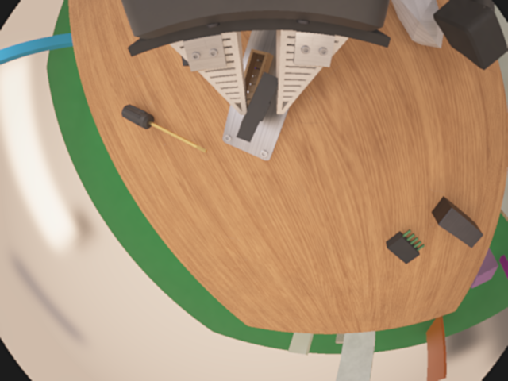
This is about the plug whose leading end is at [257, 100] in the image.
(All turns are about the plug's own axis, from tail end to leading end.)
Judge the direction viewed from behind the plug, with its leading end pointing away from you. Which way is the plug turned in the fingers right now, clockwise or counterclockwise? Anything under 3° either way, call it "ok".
clockwise
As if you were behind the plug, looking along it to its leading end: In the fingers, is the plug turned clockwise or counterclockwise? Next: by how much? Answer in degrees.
26° clockwise
